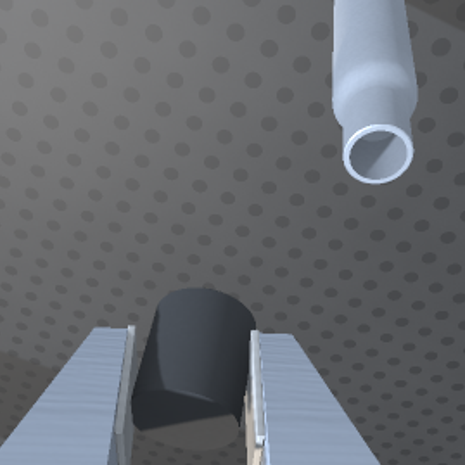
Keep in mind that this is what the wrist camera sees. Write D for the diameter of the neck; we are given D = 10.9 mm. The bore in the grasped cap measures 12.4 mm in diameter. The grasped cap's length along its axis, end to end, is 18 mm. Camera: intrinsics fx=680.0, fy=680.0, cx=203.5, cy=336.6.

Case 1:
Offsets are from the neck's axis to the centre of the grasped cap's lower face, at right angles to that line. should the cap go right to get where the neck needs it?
yes
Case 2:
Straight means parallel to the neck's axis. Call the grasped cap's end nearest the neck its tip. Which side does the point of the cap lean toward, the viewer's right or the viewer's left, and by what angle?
The viewer's right, 3°
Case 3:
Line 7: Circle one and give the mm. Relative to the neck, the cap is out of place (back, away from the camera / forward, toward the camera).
Back, away from the camera, 12.9 mm
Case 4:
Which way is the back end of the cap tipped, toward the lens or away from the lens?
Away from the lens
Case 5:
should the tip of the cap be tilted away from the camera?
yes
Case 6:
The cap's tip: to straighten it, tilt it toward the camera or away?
Away, by 5°.
